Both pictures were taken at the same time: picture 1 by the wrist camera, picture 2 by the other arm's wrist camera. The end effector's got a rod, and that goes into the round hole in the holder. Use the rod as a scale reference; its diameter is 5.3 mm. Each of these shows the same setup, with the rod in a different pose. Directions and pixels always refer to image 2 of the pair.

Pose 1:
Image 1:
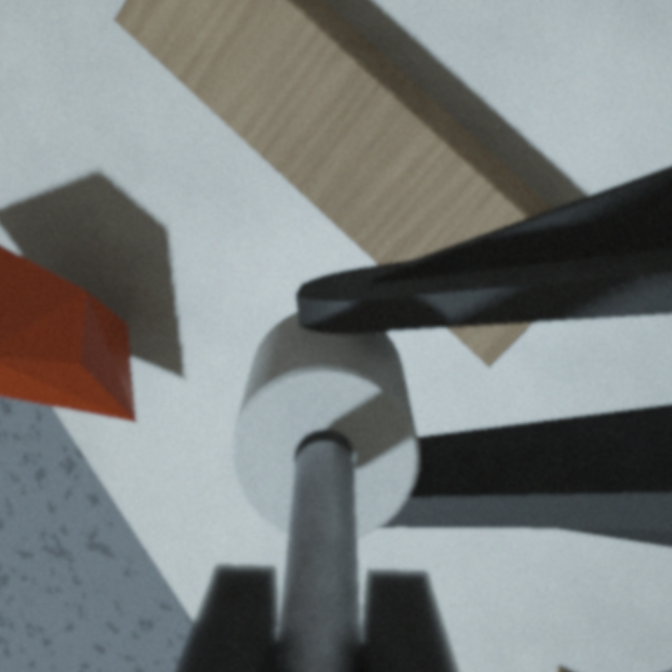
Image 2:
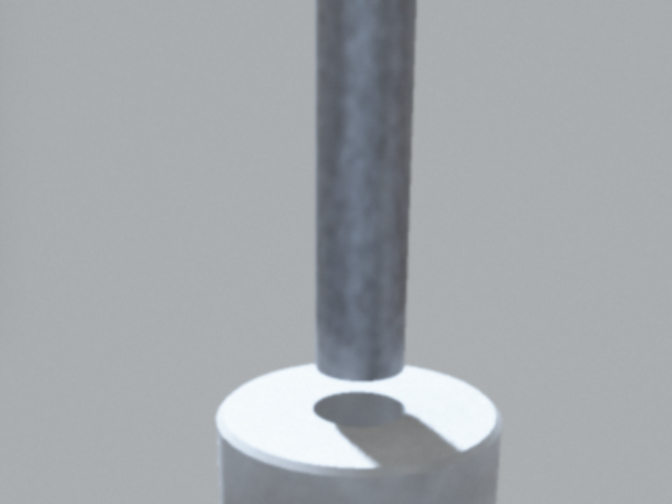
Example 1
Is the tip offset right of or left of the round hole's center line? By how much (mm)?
0.0 mm
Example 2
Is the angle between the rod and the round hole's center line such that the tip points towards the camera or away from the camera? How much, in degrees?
0°
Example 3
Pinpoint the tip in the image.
[359, 366]

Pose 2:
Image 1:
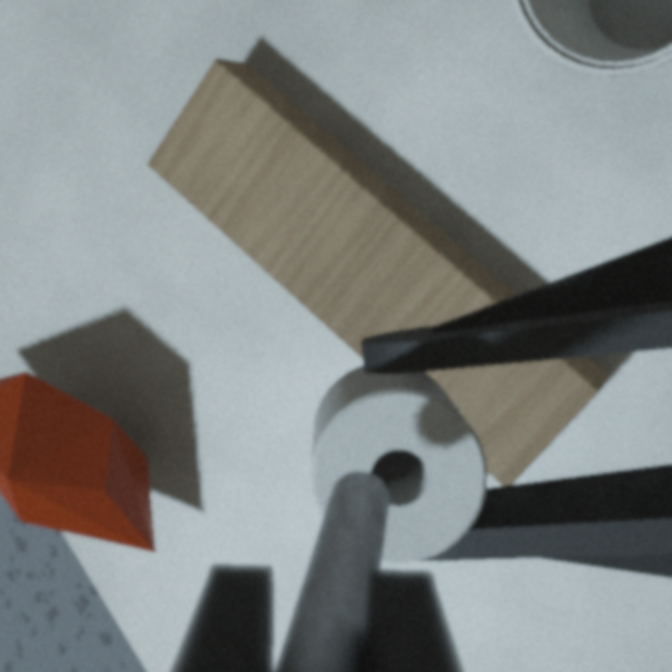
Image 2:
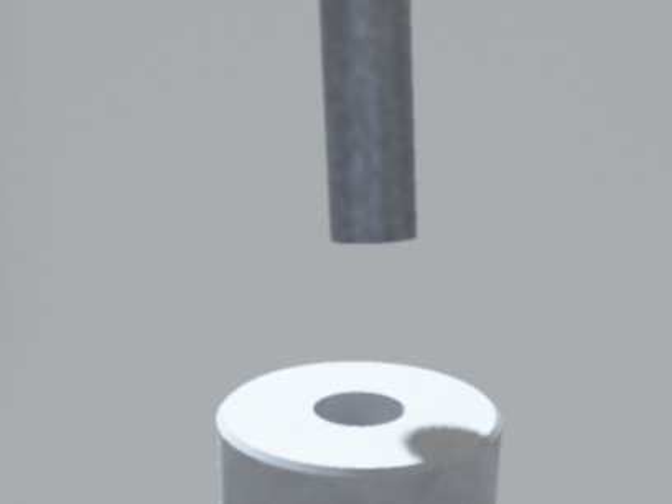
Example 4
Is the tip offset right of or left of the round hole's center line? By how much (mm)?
right, 0.7 mm
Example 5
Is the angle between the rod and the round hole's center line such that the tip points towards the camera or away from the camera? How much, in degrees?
towards, 6°
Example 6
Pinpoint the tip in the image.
[373, 238]

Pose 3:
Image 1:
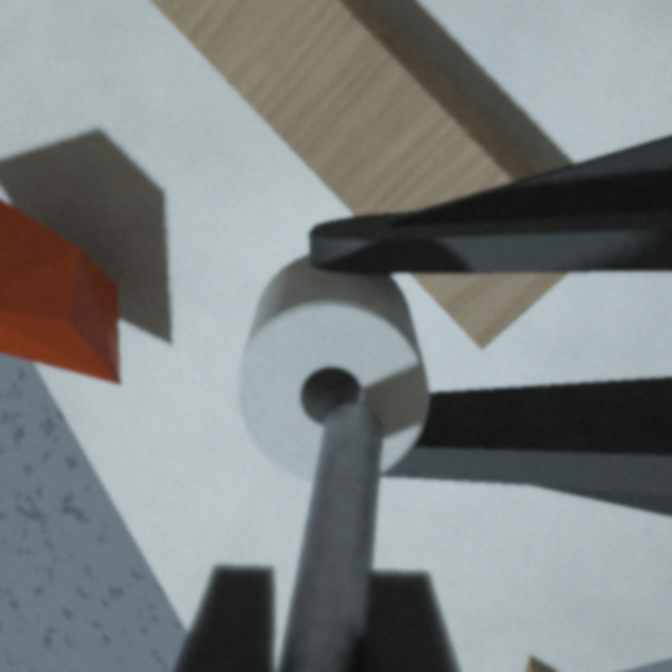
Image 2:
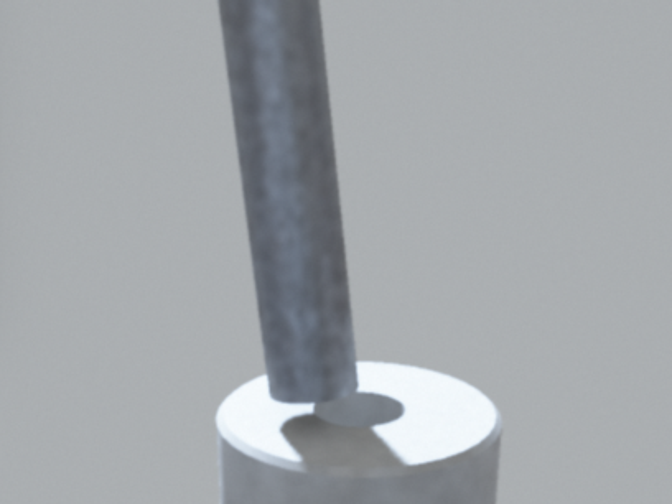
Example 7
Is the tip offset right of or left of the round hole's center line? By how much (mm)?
left, 2.7 mm
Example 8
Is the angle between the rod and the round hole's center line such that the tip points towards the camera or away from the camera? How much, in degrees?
towards, 5°
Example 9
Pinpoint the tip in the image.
[314, 390]

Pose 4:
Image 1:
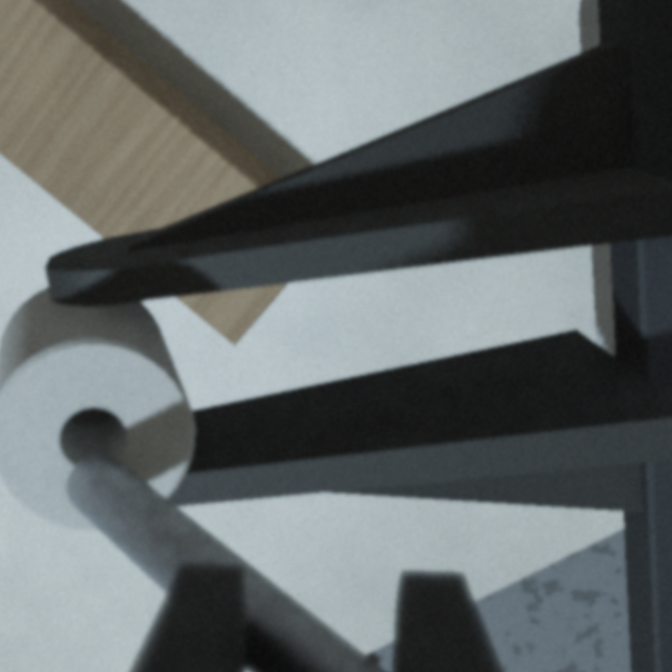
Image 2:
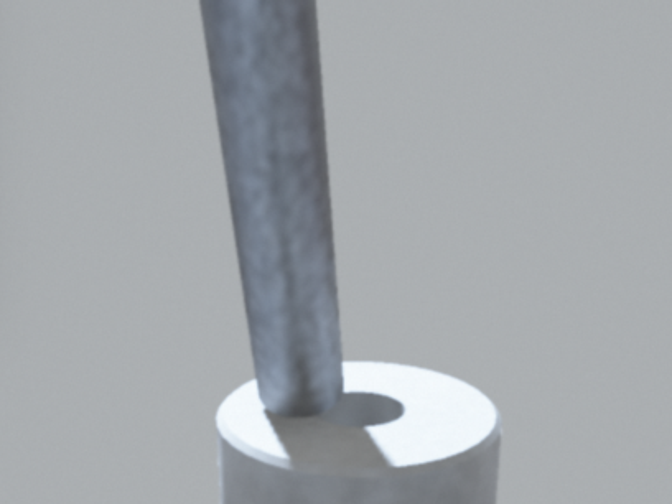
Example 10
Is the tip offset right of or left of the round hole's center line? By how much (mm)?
left, 3.6 mm
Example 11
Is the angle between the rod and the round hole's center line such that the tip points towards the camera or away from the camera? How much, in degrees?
away, 20°
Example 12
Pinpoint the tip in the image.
[301, 388]

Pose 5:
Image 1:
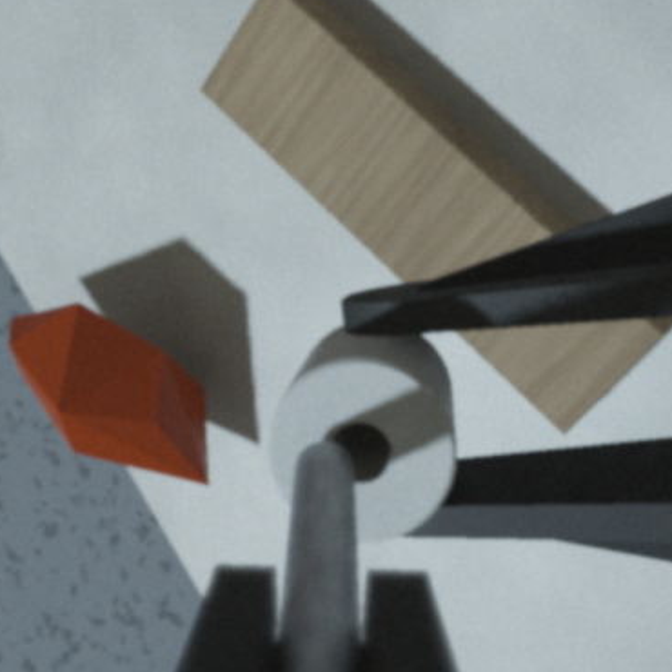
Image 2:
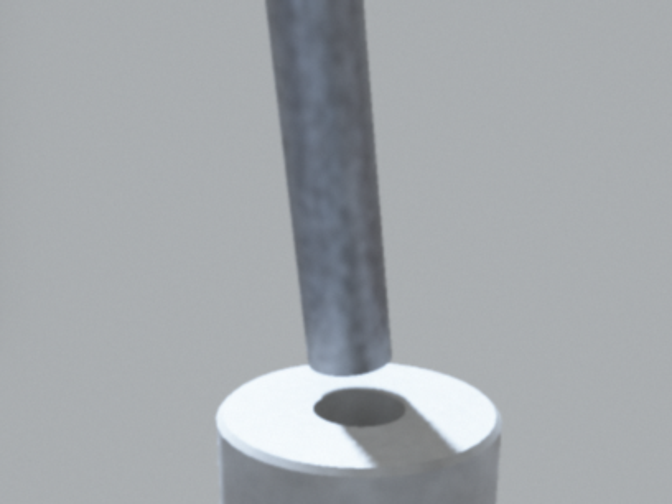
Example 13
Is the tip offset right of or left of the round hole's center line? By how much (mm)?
left, 0.6 mm
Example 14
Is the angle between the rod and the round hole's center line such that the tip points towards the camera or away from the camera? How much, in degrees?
away, 4°
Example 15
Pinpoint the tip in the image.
[350, 359]
